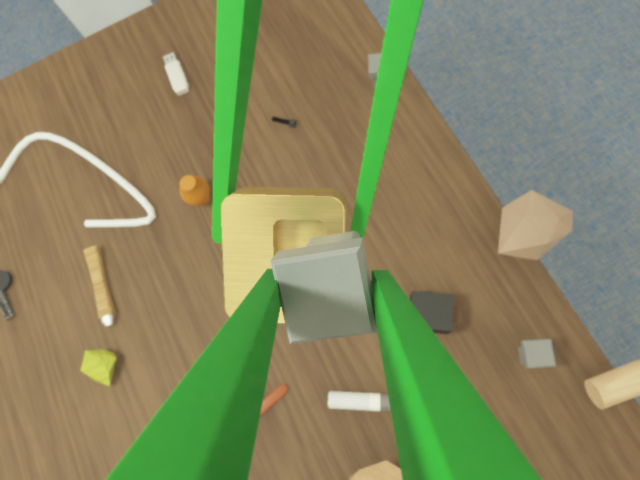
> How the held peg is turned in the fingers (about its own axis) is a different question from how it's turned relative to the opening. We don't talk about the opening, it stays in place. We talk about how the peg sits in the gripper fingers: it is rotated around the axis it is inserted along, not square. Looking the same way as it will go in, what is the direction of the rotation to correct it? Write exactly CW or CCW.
CW

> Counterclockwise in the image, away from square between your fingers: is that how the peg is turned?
Yes

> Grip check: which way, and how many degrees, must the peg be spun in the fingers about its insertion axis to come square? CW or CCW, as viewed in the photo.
CW 12.0°

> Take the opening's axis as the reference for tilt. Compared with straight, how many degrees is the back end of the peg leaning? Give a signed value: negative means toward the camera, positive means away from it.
+1.5°

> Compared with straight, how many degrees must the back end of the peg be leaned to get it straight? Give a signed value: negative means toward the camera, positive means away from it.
-1.5°

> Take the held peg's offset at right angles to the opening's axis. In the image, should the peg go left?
Yes

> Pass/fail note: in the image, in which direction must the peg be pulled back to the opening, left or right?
Left

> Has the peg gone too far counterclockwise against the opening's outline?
Yes

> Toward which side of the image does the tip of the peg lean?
Right

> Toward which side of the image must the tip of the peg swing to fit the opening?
Left

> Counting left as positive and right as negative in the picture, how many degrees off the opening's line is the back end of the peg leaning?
3.0°
